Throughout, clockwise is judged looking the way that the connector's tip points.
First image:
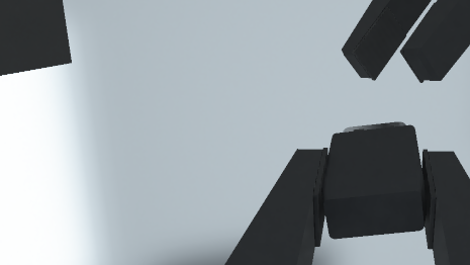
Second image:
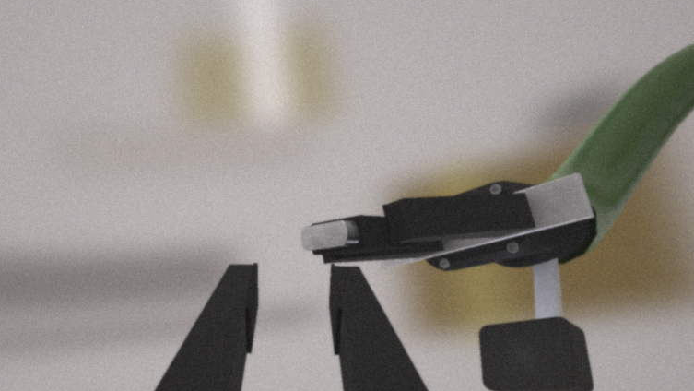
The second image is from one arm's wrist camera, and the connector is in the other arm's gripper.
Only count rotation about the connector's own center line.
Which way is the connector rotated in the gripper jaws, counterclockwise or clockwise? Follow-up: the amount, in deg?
7.8° counterclockwise
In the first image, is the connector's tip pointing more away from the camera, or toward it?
Away
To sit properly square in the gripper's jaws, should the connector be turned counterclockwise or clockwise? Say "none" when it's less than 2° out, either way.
Clockwise
